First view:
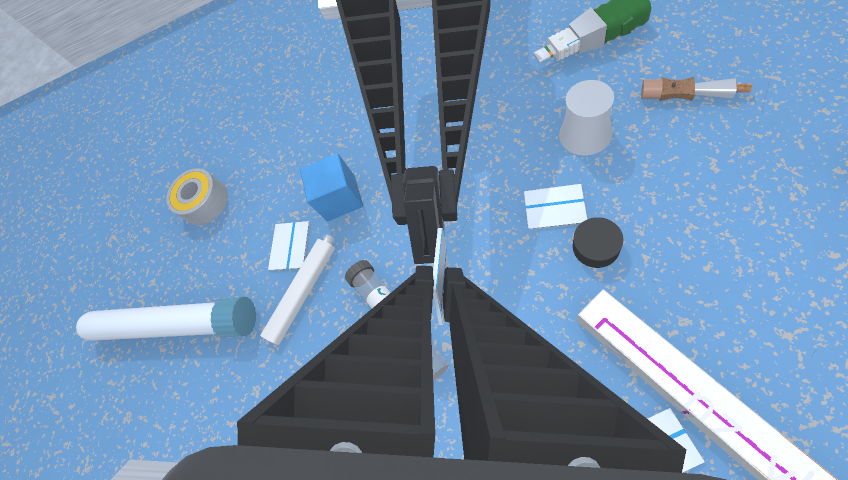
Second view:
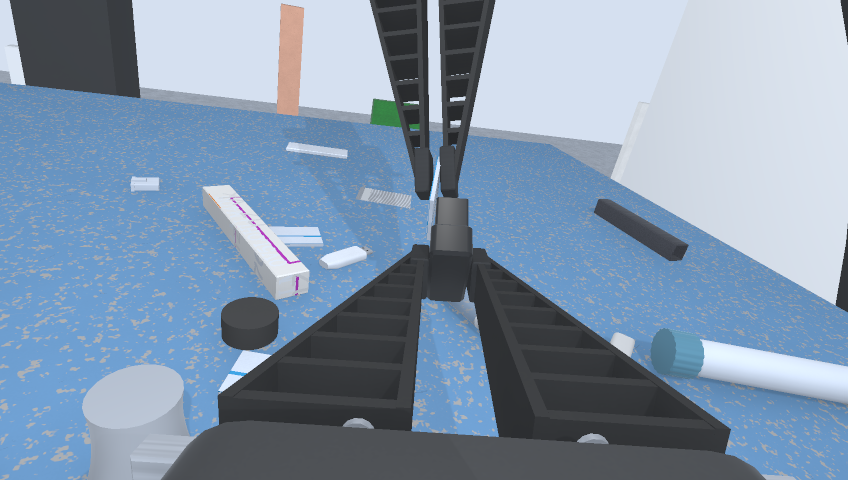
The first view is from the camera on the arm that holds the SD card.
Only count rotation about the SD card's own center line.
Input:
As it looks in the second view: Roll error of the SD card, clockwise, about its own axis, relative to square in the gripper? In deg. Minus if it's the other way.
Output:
11
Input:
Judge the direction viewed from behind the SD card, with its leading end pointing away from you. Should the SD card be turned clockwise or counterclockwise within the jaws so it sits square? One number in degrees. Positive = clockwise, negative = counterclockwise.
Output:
11
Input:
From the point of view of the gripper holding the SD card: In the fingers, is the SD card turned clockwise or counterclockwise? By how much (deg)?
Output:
counterclockwise, 11°
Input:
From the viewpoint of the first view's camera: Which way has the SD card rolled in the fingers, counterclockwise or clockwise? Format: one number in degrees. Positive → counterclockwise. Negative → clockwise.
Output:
11
